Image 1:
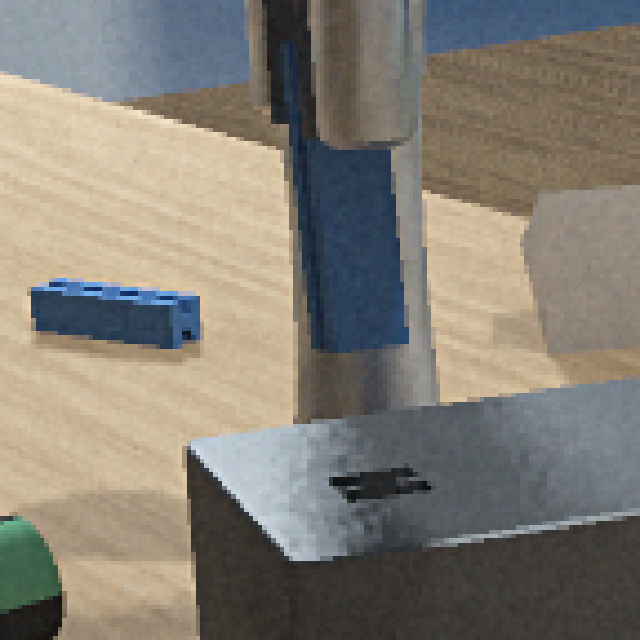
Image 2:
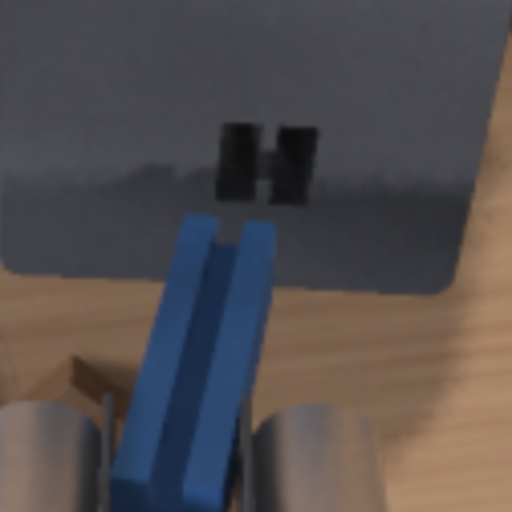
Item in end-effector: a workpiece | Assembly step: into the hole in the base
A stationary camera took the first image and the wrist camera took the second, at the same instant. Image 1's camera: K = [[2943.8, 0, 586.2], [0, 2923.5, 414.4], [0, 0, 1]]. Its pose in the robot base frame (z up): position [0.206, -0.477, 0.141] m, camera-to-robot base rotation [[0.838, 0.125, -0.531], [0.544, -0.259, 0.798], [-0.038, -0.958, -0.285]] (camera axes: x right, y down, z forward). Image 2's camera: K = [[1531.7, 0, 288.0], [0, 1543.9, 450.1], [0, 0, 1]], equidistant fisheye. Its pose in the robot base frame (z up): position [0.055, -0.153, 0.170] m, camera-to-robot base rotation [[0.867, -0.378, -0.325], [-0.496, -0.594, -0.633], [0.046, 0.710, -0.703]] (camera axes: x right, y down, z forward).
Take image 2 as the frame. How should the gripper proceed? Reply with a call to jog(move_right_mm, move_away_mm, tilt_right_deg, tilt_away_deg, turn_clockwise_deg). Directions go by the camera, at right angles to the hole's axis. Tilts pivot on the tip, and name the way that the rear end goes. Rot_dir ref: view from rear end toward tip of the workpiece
jog(3.9, 0.3, 9, 2, 3)

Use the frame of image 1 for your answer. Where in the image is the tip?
[360, 346]

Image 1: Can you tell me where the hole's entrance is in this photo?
[379, 484]

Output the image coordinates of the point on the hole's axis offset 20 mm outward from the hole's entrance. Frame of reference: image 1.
[369, 310]

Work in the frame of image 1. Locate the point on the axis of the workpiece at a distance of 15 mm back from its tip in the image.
[346, 212]

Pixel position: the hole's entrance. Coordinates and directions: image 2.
[266, 165]

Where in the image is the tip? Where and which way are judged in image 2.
[229, 255]

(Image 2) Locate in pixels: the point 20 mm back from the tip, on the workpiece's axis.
[194, 399]

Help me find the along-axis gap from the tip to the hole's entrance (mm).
15.0 mm

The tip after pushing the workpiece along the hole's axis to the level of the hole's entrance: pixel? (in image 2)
[227, 164]

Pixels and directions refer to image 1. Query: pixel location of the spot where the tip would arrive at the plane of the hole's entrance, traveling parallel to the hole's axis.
[368, 474]
